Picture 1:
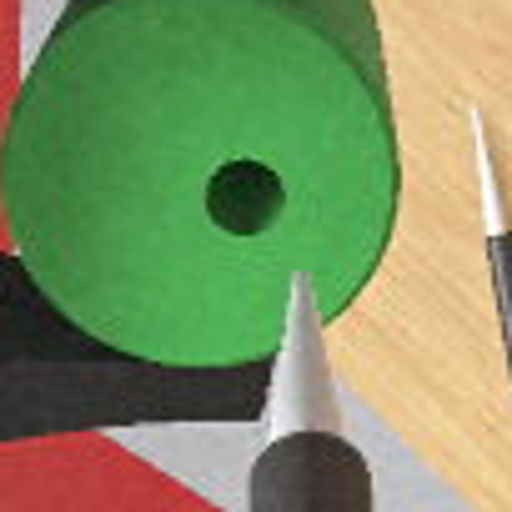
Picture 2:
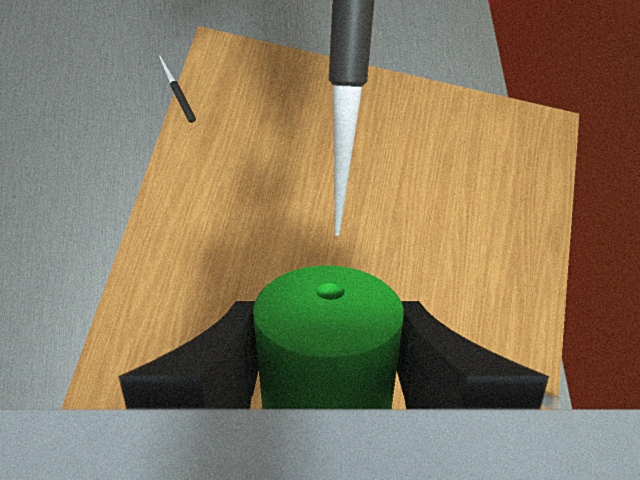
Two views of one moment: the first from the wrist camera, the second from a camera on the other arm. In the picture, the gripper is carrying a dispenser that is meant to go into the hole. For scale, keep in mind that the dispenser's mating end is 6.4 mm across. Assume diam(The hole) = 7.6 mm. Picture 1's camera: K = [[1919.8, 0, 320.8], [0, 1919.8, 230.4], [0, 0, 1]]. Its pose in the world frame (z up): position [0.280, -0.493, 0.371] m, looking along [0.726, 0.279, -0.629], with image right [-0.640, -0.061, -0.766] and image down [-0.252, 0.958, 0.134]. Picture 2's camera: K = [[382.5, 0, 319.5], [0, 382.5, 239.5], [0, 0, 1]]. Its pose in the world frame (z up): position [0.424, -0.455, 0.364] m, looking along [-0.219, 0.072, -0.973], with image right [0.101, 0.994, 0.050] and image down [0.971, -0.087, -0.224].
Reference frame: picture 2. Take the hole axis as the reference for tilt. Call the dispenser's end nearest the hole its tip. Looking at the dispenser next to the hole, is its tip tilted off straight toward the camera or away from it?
Its tip is tilted off toward the camera.
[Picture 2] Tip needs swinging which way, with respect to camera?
Away from the camera.
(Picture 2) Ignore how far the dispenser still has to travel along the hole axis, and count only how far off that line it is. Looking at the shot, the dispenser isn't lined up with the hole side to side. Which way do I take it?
Left
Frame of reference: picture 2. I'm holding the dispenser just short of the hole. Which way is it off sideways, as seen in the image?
Right.
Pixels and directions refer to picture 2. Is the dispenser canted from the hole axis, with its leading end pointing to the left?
Yes
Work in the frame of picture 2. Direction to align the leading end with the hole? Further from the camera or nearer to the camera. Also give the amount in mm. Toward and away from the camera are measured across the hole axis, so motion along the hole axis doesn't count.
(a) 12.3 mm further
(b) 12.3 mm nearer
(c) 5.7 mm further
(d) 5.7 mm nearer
d
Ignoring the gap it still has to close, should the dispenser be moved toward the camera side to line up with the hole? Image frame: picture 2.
Yes
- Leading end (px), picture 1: [301, 275]
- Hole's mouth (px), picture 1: [244, 197]
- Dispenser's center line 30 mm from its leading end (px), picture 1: [307, 437]
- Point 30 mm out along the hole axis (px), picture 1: [232, 316]
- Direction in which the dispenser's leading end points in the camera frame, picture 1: [-0.03, -0.37, 0.93]
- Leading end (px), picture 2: [337, 234]
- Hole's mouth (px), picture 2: [330, 291]
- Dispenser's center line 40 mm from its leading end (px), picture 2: [348, 65]
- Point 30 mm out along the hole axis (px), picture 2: [332, 181]
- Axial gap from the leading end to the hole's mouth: 13.9 mm
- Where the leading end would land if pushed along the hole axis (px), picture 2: [335, 279]
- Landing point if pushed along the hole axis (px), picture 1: [302, 224]
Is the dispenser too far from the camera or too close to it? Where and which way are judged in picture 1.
Too far from the camera, by 2.3 mm.
